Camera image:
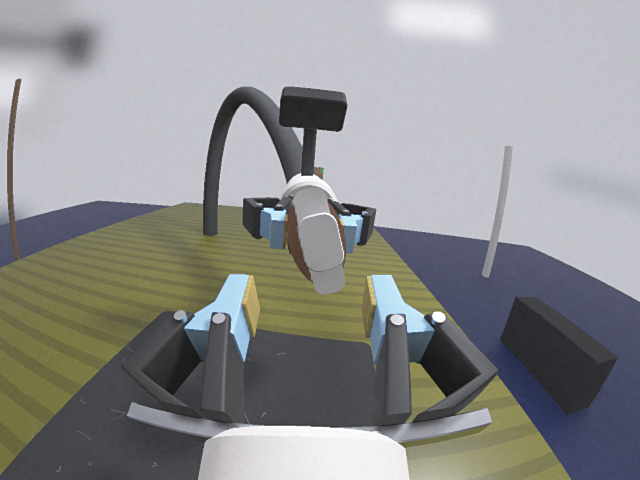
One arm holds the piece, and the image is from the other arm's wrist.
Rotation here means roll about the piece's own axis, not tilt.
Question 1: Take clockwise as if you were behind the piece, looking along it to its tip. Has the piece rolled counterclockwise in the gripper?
No
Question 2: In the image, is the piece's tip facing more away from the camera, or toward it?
Toward
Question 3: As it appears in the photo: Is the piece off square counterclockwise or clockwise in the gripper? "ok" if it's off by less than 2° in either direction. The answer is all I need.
Counterclockwise
